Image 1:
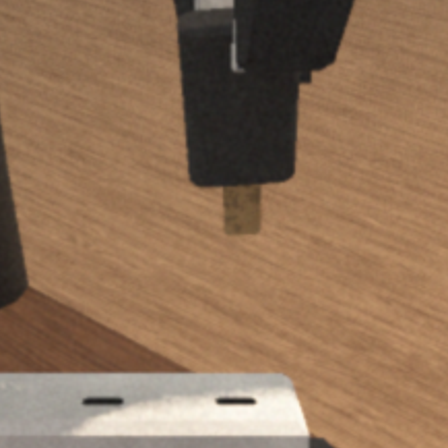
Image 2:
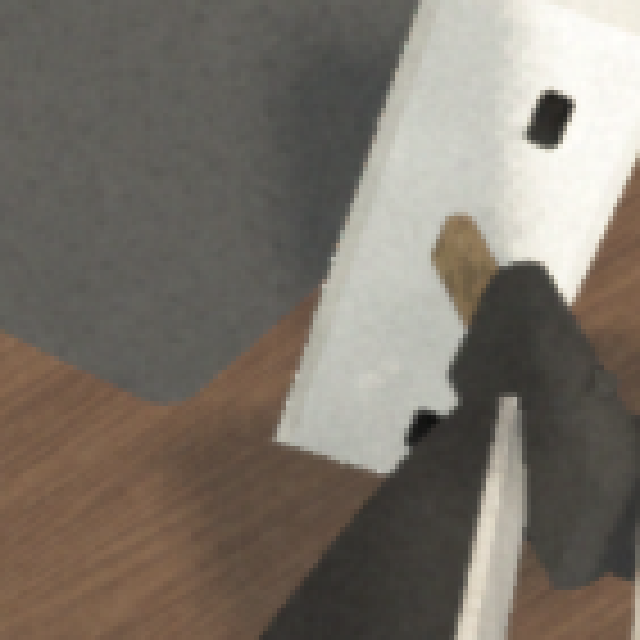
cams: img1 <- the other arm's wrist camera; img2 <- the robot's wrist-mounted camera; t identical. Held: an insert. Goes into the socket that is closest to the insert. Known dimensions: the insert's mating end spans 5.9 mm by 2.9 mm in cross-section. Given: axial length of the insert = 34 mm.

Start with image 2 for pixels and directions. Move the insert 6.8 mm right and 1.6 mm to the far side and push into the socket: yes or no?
No. Tilt the insert's rear end 31° left and 9° to the near side, pivoting on its leading end. Then make that move, and push it straight in.
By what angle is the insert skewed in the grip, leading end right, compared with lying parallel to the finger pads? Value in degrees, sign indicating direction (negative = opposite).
-28
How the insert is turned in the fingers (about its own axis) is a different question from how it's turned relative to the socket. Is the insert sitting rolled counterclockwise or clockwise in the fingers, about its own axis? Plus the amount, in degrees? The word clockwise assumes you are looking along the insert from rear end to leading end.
clockwise, 26°
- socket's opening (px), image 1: (235, 401)
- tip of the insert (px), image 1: (242, 228)
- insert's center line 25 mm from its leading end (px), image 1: (240, 87)
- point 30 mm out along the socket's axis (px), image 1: (241, 217)
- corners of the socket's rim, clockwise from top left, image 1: (216, 397), (254, 397), (255, 405), (217, 405)
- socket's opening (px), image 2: (550, 119)
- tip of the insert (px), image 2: (450, 237)
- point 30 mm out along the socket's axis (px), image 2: (518, 287)
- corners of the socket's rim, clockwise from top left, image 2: (544, 88), (575, 100), (555, 150), (524, 139)
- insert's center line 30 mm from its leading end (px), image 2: (584, 490)
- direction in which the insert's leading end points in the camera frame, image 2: [-0.43, -0.77, 0.47]
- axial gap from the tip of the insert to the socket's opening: 27.1 mm
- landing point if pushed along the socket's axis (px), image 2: (487, 90)
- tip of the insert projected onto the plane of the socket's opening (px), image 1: (237, 386)
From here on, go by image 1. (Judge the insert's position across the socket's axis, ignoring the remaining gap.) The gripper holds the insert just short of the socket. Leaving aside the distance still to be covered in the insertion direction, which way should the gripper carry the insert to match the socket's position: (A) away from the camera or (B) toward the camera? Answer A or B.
B
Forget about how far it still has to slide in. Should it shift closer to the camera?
Yes
